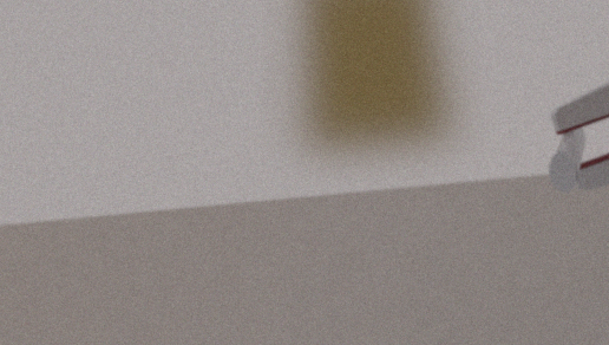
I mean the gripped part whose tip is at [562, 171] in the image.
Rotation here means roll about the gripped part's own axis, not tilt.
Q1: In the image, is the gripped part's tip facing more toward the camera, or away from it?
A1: toward
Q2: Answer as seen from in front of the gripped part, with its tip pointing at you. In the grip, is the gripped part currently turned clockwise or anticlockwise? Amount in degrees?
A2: 13° clockwise
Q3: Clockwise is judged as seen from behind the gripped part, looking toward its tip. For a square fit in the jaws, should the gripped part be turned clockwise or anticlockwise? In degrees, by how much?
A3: 13° clockwise
